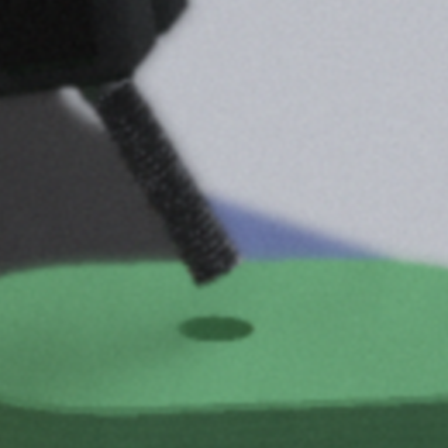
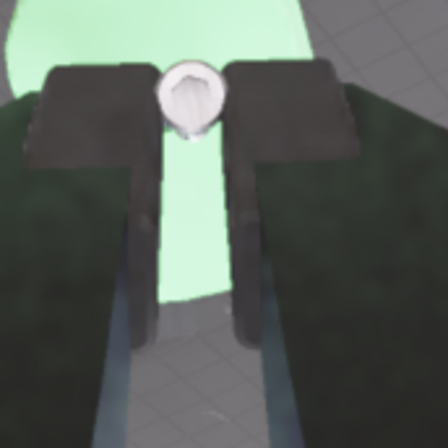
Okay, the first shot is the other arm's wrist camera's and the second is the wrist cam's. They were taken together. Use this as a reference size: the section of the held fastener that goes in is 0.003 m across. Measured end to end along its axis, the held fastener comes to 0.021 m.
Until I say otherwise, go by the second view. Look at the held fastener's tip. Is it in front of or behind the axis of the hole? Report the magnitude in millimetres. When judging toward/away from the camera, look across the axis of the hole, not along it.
0.3 mm in front
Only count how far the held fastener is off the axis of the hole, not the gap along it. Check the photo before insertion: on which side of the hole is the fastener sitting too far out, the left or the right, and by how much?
The right, 2.4 mm
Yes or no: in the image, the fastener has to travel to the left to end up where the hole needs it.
Yes
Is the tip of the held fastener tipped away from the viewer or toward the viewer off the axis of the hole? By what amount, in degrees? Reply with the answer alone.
32° away
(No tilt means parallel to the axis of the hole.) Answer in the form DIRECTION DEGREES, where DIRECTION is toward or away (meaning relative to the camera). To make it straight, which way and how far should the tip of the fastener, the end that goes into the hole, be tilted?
toward 32
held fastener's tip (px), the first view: (220, 273)
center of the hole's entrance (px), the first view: (215, 328)
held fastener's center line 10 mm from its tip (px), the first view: (118, 103)
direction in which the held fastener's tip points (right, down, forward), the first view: [0.48, 0.85, 0.20]
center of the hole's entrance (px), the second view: (160, 111)
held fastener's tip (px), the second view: (191, 122)
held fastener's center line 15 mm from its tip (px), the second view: (191, 104)
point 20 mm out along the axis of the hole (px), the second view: (147, 252)
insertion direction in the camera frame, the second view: [-0.03, -0.30, 0.95]
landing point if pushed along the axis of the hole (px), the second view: (192, 109)
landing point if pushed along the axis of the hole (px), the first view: (219, 312)
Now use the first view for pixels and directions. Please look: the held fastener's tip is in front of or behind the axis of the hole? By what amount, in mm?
2.4 mm behind
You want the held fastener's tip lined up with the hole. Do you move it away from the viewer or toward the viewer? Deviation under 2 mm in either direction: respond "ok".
toward
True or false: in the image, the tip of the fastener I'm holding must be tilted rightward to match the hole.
False
